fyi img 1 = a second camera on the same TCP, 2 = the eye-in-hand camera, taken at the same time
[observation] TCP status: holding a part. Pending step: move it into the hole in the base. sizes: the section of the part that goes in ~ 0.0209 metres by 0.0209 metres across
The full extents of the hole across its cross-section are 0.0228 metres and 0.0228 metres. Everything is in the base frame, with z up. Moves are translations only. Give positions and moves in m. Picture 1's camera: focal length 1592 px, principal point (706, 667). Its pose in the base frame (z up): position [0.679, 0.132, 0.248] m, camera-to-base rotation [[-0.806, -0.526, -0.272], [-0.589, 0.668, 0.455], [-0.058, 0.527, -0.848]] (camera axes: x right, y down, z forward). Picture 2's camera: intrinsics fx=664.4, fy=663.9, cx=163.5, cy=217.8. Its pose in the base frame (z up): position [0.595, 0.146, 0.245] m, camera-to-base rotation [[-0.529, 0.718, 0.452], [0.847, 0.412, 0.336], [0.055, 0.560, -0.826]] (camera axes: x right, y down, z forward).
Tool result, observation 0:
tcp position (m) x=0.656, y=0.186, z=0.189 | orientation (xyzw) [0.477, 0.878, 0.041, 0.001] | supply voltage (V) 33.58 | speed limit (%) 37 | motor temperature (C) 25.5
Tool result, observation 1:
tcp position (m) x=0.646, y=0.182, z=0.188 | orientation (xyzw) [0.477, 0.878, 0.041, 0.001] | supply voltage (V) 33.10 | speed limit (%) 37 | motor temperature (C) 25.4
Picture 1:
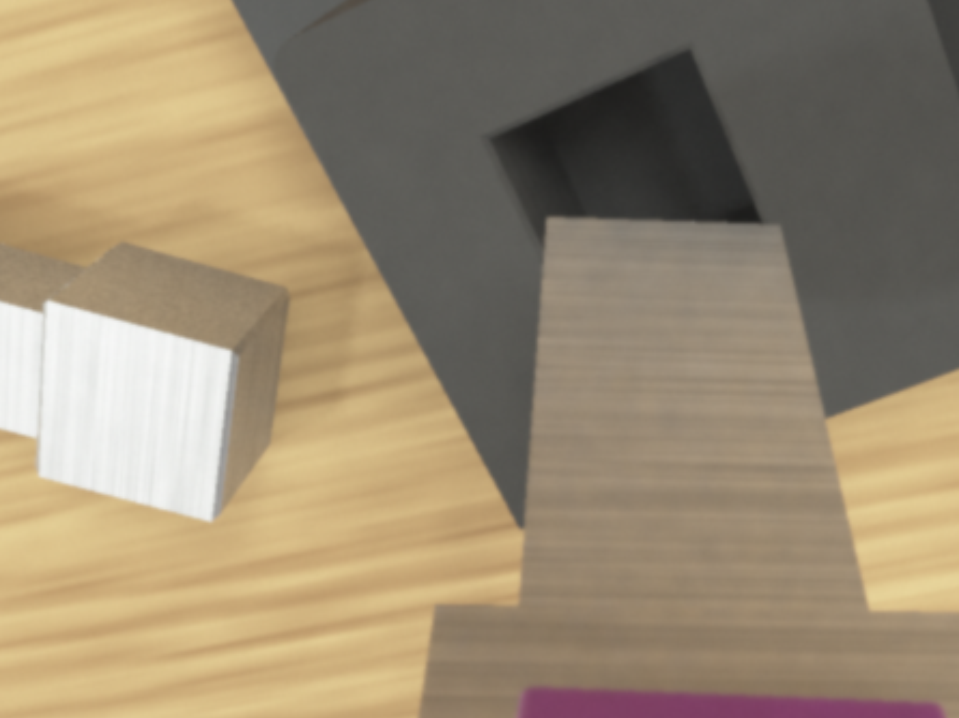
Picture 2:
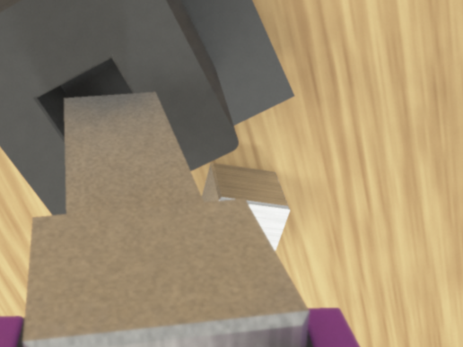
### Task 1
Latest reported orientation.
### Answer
[0.477, 0.878, 0.041, 0.001]
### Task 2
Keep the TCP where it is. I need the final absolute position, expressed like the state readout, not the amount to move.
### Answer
x=0.646, y=0.182, z=0.188
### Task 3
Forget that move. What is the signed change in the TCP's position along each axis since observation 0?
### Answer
x=-0.010, y=-0.004, z=-0.001
